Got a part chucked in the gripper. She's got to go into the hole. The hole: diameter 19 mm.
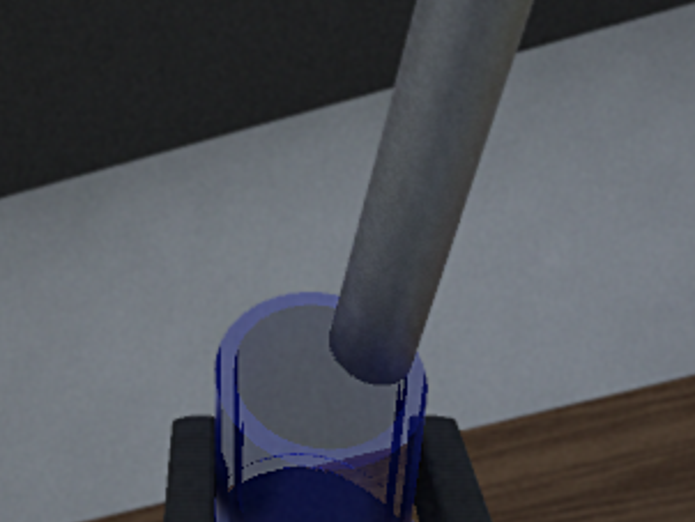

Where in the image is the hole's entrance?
x=319, y=369
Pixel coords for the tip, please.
x=370, y=347
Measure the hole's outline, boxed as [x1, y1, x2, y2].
[234, 305, 407, 448]
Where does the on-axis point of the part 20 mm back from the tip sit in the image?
x=411, y=208
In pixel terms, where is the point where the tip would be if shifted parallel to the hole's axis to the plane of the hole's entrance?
x=370, y=353
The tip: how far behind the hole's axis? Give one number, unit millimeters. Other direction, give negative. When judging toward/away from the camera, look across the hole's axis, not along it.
3.3
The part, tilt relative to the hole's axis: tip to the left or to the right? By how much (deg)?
8° left
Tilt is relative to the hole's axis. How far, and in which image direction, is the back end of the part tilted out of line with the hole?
8° to the right
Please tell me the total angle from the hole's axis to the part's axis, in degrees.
8
